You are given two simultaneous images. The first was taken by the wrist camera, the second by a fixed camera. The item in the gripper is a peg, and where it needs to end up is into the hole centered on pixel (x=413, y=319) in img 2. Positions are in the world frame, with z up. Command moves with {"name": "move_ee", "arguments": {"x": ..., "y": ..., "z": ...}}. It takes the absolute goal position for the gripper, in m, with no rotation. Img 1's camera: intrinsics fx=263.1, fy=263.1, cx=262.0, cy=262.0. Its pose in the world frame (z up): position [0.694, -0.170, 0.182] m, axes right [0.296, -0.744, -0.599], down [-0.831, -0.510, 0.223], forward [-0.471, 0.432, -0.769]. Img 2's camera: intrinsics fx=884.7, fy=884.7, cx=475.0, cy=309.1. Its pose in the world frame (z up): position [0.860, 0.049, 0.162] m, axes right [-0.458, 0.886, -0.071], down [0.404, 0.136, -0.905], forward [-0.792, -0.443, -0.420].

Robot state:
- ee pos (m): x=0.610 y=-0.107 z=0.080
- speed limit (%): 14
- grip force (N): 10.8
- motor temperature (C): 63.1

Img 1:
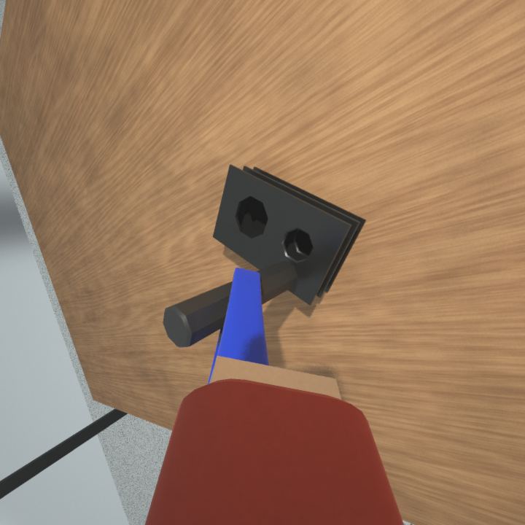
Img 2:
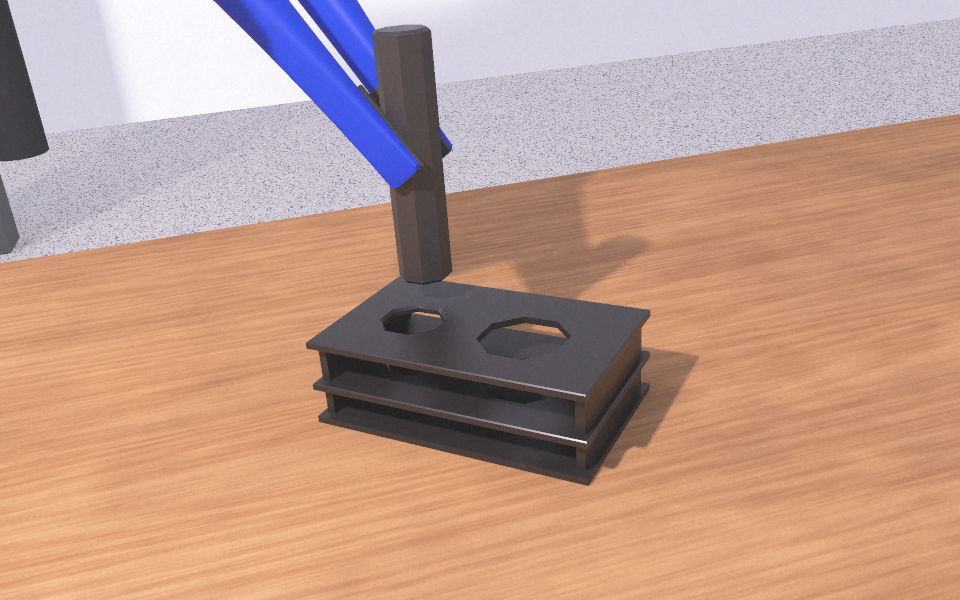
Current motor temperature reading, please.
63.1 C
